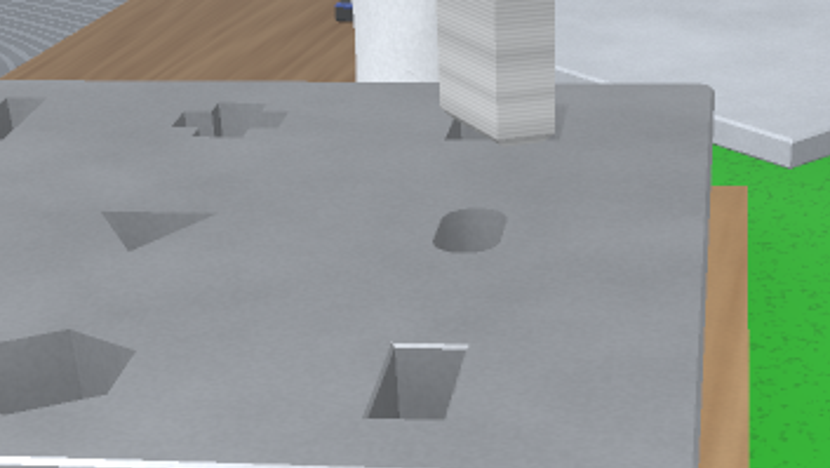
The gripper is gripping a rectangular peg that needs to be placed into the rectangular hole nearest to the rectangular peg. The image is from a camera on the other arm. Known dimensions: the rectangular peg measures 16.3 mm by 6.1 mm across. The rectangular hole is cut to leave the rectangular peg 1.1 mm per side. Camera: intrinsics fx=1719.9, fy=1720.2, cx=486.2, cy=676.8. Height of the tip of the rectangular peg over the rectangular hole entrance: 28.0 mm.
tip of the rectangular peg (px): [495, 129]
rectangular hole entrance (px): [418, 379]
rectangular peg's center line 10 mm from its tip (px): [493, 26]
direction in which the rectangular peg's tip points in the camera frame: [0.02, 0.86, 0.51]
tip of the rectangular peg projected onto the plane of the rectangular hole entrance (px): [502, 379]
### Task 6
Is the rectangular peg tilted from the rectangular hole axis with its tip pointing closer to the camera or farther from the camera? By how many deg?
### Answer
closer, 5°
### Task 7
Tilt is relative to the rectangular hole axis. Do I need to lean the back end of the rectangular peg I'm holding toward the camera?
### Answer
Yes.
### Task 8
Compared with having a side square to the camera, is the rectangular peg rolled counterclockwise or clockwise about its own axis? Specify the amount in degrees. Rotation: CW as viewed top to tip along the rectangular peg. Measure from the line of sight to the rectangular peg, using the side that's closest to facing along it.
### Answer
counterclockwise, 22°
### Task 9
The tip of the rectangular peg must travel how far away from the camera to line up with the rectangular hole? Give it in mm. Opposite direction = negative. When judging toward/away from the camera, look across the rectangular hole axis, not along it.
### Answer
+0.8
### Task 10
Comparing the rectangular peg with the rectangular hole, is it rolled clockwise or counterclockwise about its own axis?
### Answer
counterclockwise
